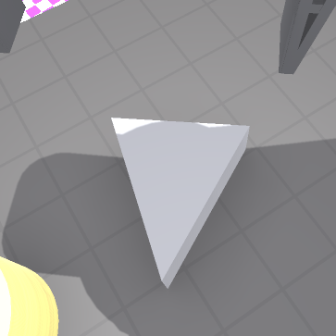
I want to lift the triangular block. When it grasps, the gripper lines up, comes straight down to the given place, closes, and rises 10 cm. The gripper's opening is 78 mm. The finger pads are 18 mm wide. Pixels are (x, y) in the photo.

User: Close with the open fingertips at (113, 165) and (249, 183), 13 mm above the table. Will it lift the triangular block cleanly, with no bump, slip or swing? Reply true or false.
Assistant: true
